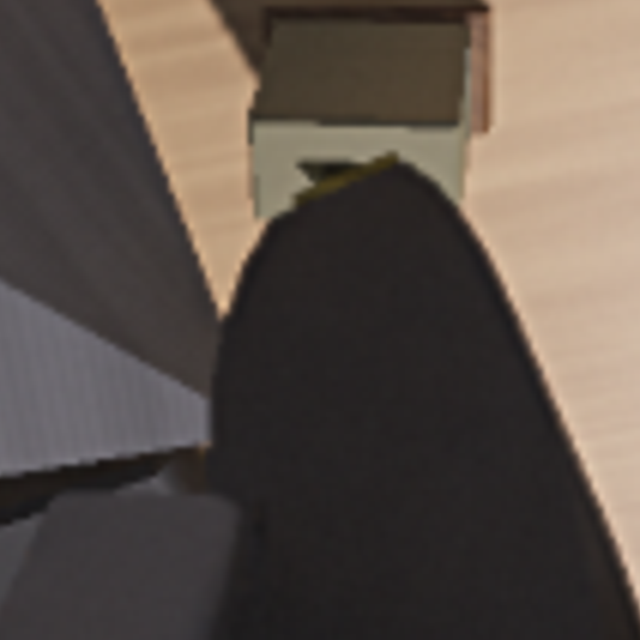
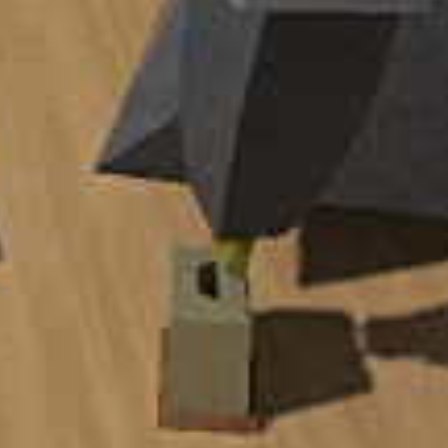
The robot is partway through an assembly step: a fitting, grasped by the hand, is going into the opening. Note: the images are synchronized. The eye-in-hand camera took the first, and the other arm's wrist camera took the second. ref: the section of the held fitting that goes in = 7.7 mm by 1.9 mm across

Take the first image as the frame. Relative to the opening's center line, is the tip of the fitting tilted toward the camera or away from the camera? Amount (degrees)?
away, 11 deg
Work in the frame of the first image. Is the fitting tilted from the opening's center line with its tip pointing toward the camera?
no
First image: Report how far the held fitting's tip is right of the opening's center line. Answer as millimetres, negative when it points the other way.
0
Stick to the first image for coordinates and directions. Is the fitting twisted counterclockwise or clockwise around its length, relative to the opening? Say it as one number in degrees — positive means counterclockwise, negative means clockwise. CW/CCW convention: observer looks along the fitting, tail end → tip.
21
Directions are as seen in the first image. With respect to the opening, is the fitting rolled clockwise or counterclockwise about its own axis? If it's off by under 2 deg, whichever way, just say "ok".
counterclockwise
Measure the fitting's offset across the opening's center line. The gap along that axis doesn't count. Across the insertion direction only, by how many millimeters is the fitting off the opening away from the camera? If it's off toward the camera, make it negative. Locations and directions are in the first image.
-2 mm
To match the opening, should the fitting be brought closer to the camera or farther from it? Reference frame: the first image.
Farther
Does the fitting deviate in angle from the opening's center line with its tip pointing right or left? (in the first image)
left
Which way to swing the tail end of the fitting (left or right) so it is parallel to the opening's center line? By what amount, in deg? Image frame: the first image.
left, 11 deg
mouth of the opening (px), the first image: [354, 175]
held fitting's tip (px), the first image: [348, 182]
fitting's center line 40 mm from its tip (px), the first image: [434, 577]
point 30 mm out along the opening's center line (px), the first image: [291, 499]
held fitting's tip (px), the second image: [224, 257]
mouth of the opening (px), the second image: [208, 279]
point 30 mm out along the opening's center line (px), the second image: [214, 48]
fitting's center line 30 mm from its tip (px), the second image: [274, 59]
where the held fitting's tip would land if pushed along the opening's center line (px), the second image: [223, 280]
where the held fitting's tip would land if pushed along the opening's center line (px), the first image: [354, 155]
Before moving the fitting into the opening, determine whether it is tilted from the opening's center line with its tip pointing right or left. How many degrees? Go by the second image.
left, 9 deg
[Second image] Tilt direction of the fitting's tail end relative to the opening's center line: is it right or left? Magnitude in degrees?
right, 9 deg
